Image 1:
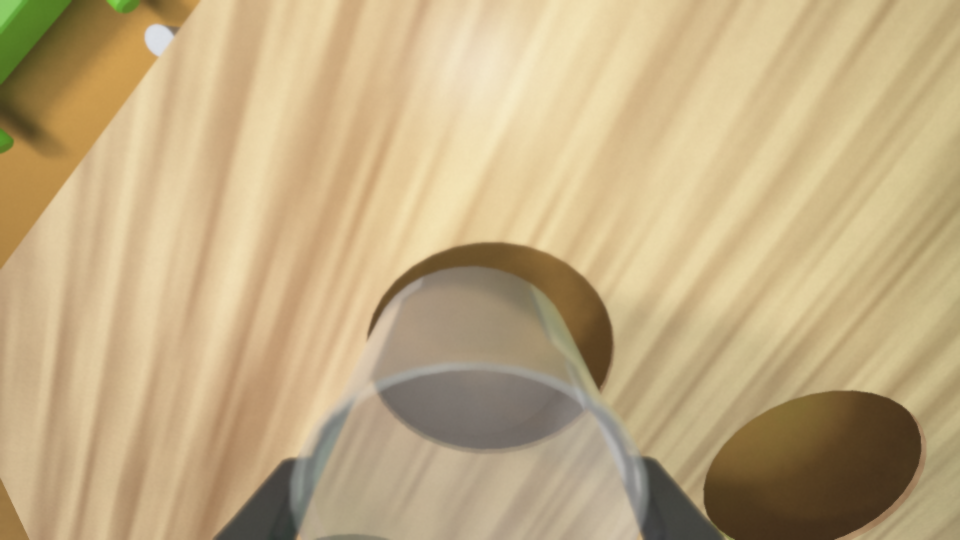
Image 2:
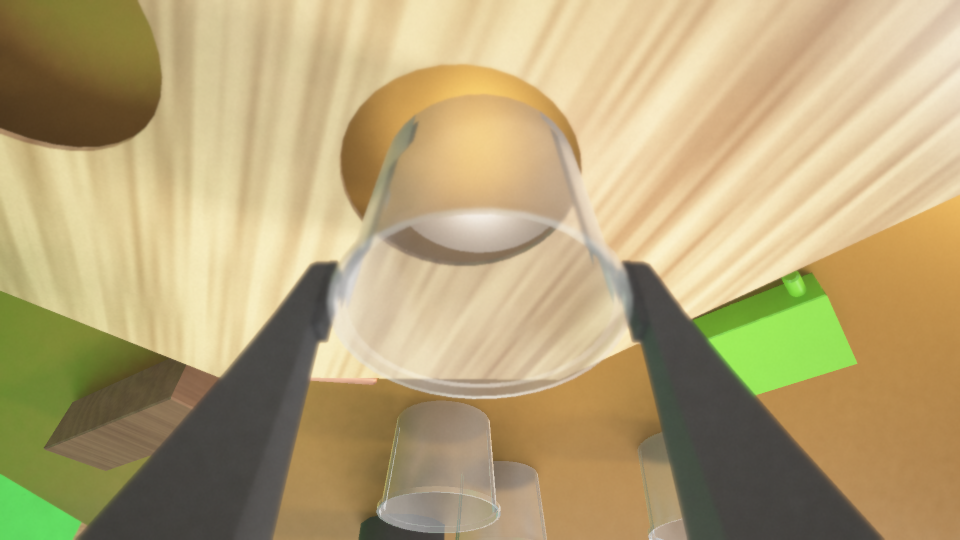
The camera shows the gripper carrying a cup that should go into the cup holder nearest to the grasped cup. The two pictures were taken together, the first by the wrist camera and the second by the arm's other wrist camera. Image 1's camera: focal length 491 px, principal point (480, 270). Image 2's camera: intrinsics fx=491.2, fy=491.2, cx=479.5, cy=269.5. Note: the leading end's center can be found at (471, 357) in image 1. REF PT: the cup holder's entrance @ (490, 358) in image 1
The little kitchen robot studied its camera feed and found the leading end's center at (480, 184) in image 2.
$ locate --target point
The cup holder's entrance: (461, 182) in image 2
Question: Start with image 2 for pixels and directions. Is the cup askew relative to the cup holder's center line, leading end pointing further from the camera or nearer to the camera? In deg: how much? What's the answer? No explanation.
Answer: 0°

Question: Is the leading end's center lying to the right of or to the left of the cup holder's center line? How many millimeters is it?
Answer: 4.2 mm right

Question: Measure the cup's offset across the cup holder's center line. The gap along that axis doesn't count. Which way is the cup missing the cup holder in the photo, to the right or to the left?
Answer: It's missing it to the right.
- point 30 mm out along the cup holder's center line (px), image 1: (496, 462)
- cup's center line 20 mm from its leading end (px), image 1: (470, 419)
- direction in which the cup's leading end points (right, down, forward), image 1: [-0.01, -0.39, 0.92]
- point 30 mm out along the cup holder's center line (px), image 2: (457, 280)
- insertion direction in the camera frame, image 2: [0.00, -0.72, 0.69]
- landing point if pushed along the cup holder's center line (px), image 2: (480, 183)
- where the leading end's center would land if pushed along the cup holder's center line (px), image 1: (471, 357)
